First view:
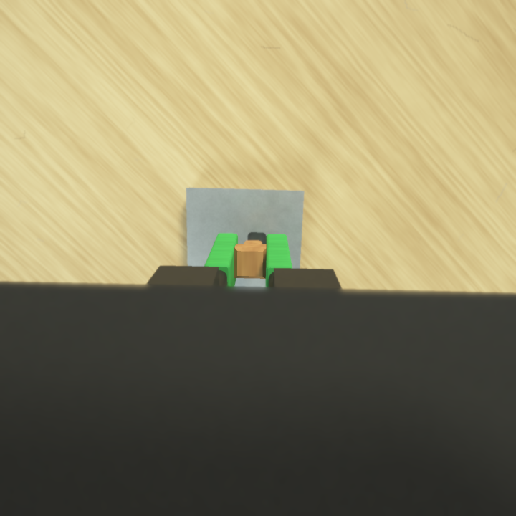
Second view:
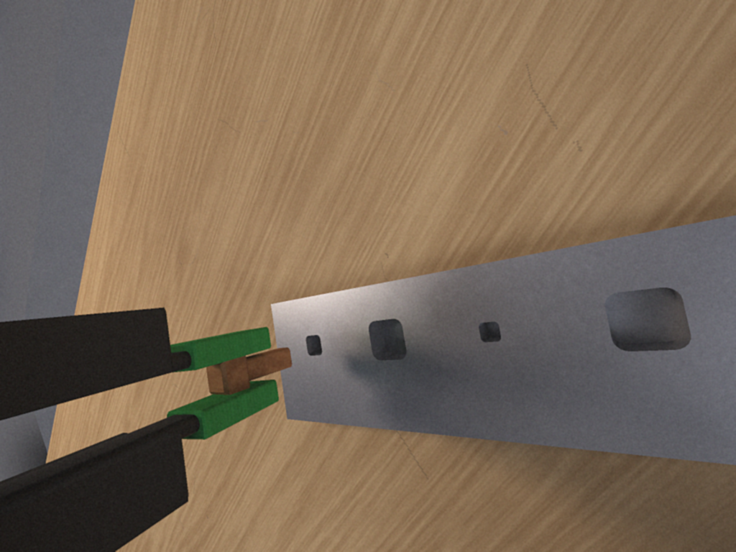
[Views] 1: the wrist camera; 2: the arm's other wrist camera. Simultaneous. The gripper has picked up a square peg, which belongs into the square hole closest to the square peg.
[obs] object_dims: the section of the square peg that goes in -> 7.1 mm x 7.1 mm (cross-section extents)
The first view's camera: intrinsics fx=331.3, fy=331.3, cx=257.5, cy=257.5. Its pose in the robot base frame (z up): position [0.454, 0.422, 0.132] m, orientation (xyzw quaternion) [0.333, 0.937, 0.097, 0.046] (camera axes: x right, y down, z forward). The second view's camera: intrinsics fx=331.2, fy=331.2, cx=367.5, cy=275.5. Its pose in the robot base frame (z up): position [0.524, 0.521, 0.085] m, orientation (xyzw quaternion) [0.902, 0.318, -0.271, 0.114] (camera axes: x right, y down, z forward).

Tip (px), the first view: [253, 249]
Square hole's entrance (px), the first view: [256, 241]
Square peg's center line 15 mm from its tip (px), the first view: [251, 256]
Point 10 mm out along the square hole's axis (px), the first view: [256, 245]
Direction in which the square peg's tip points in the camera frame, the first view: [0.02, -0.20, 0.98]
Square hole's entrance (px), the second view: [313, 345]
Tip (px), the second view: [284, 357]
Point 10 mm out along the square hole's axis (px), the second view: [295, 350]
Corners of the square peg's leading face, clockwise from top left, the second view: [277, 348], [290, 346], [293, 367], [279, 367]
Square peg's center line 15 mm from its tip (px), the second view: [248, 368]
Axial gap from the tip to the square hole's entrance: 15.8 mm
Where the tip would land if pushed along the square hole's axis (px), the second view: [315, 348]
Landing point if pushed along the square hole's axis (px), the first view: [254, 242]

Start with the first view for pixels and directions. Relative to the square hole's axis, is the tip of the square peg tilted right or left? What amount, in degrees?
0 degrees

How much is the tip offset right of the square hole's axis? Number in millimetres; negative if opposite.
-1.1

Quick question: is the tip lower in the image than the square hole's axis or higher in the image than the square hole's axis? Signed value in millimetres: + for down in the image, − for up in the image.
0.4

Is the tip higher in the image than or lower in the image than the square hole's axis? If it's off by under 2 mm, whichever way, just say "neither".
neither

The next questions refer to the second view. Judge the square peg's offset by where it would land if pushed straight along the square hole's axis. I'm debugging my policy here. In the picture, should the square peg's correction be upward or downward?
Upward

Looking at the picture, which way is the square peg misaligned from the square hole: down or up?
Down
